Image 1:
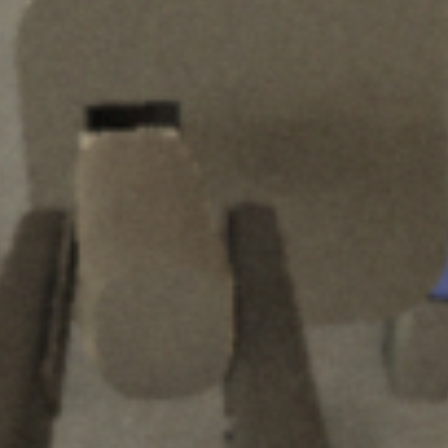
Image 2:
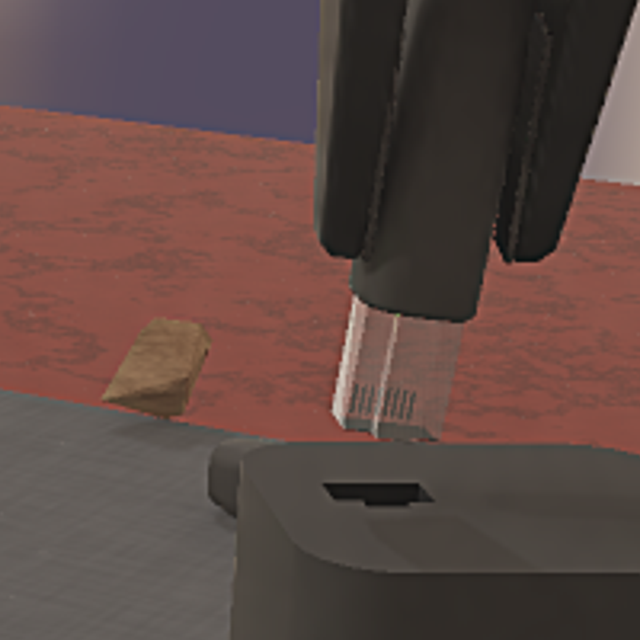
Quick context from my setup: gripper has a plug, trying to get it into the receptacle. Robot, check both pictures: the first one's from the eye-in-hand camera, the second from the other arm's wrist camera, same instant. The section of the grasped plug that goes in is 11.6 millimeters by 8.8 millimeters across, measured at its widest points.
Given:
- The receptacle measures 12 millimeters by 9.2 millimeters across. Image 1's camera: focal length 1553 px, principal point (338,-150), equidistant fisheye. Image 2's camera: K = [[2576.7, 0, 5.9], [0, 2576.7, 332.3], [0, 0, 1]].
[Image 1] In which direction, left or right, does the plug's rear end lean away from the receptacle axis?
right
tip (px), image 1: (129,156)
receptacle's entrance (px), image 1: (133,129)
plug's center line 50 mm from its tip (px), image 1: (158,311)
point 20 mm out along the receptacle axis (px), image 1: (122,176)
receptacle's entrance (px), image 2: (377,492)
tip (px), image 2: (385,428)
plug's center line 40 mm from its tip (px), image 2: (453,92)
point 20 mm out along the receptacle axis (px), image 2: (390,328)
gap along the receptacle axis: 0.0082 m
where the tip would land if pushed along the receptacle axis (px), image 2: (379,495)
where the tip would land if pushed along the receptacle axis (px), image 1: (134,138)
